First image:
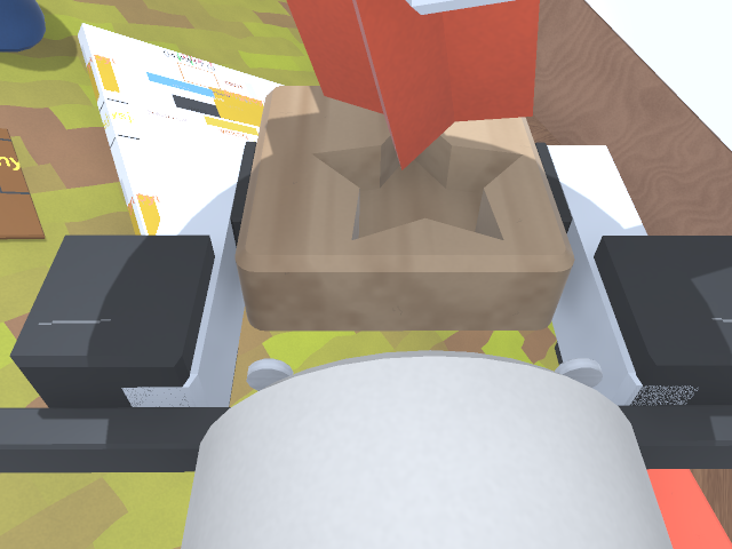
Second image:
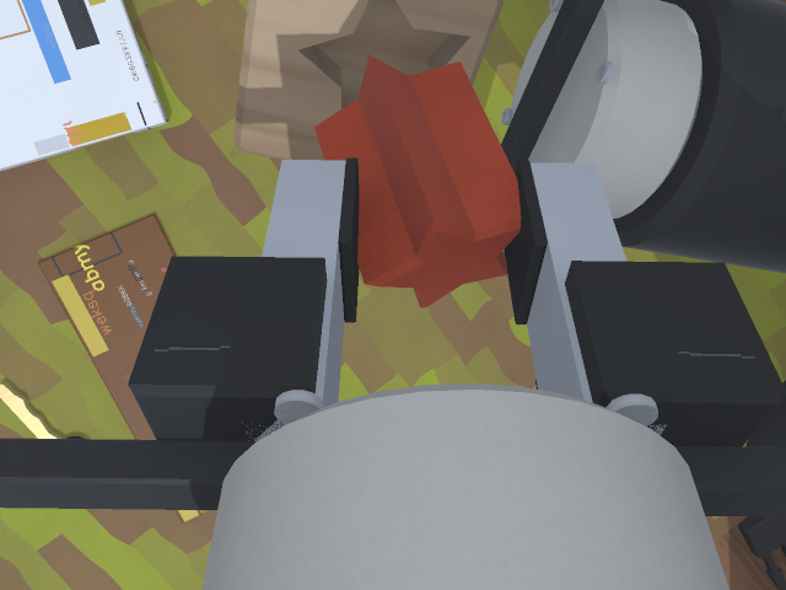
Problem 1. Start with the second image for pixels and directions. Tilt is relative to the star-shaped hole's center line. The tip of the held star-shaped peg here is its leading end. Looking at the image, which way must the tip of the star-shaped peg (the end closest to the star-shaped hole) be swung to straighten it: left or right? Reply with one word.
right
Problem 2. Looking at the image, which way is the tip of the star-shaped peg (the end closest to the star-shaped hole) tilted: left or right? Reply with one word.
left
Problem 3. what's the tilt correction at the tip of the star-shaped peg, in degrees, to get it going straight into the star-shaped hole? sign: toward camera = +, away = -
-19°
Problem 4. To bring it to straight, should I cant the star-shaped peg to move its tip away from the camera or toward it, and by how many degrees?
Tip away from the camera, 19°
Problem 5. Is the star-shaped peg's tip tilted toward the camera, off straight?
Yes.
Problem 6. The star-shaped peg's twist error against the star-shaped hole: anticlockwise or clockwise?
The twist error is anticlockwise.
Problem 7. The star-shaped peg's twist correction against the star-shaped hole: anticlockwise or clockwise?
The twist correction is clockwise.
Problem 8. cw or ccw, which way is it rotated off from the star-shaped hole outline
ccw
